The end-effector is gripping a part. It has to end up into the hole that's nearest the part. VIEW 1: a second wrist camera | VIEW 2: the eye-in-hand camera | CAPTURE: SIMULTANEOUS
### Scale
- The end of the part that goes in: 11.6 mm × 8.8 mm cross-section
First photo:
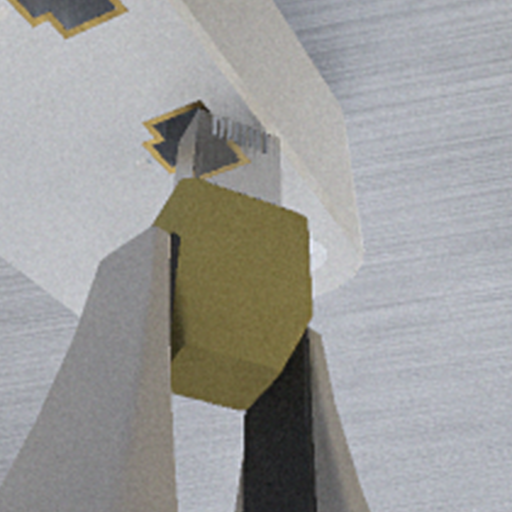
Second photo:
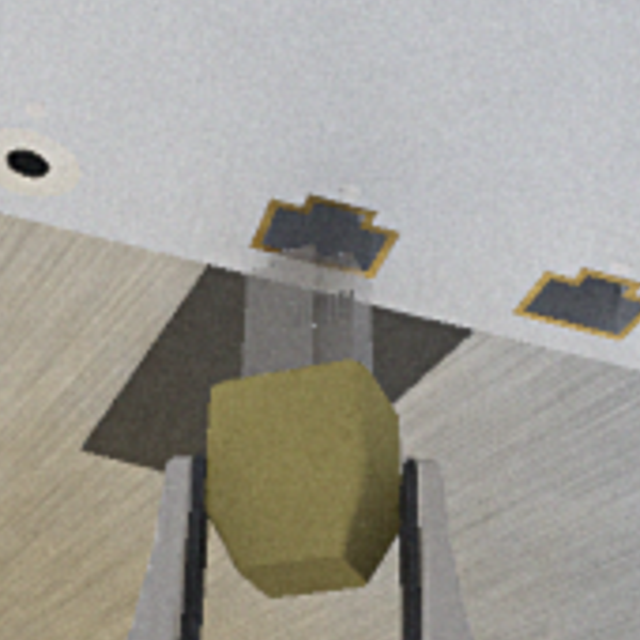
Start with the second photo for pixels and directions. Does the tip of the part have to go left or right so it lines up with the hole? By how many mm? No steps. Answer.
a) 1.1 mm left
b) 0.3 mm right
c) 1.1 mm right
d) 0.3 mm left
c
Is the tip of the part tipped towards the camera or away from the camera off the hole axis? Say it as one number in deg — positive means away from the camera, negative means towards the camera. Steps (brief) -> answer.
Tip at [310, 276]
30 mm back along its center line: [304, 540]
If it were straight, that would be at [280, 536]
The difference has a component of 2.1 px away from the camera
At about 4.23 px/mm, that's 2.1 / 4.23 = 0.5 mm
Its back end leans asin(0.5 / 30) = 1° that way, so its tip points towards the camera
Final answer: -1
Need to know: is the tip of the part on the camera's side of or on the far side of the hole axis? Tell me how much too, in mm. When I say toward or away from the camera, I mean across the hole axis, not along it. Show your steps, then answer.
The second photo: tip at [310, 276], hole at [324, 240]
The first photo: tip at [229, 138], hole at [197, 143]
Let g be the gap along the axis, d the offset away from the second photo's camera, and s the offset to the right in the second photo
s ≈ -1.1 mm
In the second photo it looks 4.0 mm out along the axis: 0.8 g + 0.6 d = 4.0
In the first photo it looks -0.7 mm out along the axis: 0.74 g - 0.47 d - 0.48 s = -0.7
Solving: g = 1.4 mm, d = 4.8 mm
Final answer: far side, 4.8 mm
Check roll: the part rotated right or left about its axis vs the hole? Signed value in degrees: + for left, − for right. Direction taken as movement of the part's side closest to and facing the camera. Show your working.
Across its tip, its midline runs from [259, 285] to [361, 266]
Matched to the hole, that would run from [257, 266] to [361, 285]
So it's rolled about 36° left
Final answer: 36
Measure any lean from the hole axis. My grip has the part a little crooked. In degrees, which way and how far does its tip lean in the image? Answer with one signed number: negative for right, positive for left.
4°
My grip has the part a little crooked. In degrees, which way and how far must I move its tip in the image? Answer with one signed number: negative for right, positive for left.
-4°
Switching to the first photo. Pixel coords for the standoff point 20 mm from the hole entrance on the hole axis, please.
[192, 272]
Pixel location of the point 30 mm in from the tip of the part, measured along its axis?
[218, 344]
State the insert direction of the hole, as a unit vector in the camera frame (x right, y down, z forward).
[-0.04, -0.66, 0.75]
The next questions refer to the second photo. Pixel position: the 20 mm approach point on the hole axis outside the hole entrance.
[306, 406]
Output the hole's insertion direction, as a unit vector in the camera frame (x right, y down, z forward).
[0.05, -0.84, 0.54]
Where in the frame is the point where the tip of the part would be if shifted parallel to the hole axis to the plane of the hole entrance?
[311, 265]
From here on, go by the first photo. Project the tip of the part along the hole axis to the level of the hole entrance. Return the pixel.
[229, 130]
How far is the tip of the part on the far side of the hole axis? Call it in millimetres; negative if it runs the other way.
-2.5
